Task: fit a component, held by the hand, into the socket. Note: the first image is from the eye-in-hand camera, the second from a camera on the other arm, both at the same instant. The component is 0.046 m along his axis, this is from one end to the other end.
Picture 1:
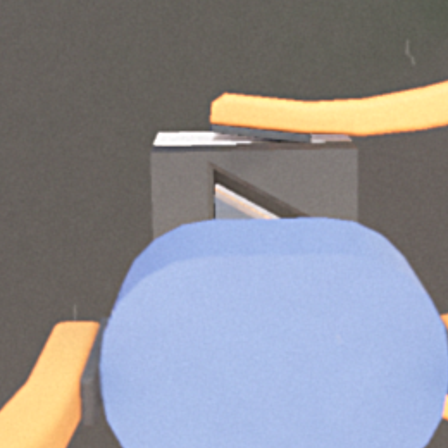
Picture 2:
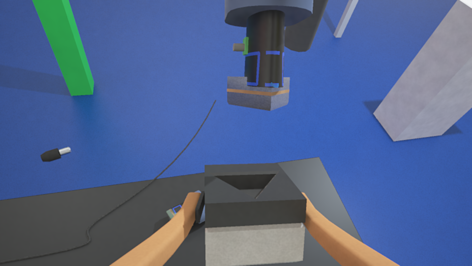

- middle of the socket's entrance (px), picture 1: (255, 239)
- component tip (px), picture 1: (262, 257)
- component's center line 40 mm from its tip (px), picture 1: (272, 353)
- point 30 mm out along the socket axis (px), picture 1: (261, 290)
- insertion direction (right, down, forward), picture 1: [-0.01, -0.16, 0.99]
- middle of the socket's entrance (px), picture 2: (247, 179)
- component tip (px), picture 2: (261, 106)
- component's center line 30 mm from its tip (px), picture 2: (264, 17)
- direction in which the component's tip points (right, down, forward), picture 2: [-0.02, 0.98, 0.20]
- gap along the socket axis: 28 mm
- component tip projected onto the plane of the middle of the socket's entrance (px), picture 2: (259, 179)
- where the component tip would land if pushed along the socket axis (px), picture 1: (257, 214)
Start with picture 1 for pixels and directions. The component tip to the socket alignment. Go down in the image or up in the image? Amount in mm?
down, 5 mm
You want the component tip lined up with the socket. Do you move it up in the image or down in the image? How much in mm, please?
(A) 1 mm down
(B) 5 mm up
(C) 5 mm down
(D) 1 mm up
C
